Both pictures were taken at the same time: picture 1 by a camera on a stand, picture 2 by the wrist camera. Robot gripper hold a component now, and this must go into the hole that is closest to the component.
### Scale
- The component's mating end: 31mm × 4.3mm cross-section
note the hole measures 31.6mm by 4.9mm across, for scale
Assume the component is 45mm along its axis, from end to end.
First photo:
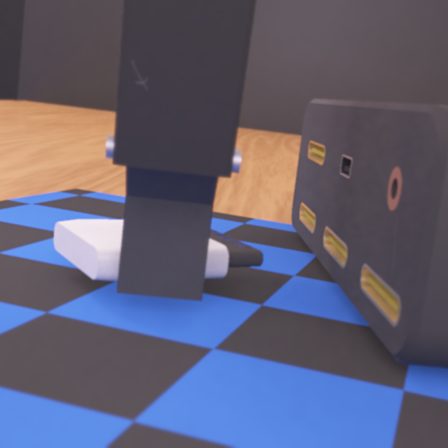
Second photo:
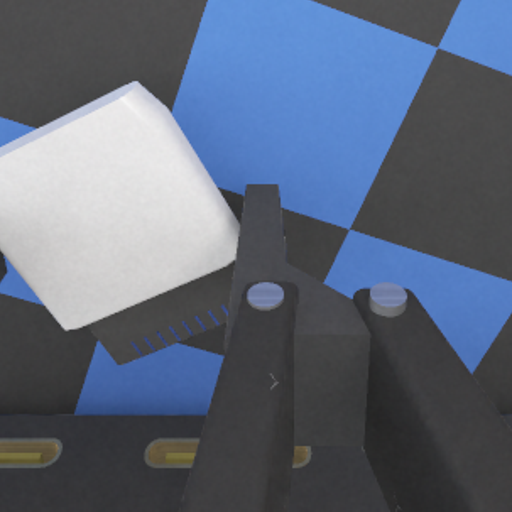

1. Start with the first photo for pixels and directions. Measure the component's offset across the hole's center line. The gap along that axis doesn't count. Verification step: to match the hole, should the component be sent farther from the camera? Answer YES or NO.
YES

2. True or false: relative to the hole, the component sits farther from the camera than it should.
False

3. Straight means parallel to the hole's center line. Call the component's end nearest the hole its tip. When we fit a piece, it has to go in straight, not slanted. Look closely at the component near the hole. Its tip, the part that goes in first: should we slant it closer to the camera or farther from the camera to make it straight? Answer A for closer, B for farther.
A

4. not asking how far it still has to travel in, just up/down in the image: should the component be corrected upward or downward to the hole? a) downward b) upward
b

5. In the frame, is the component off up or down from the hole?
down

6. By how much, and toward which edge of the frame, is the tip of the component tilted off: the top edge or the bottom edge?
6° toward the top edge
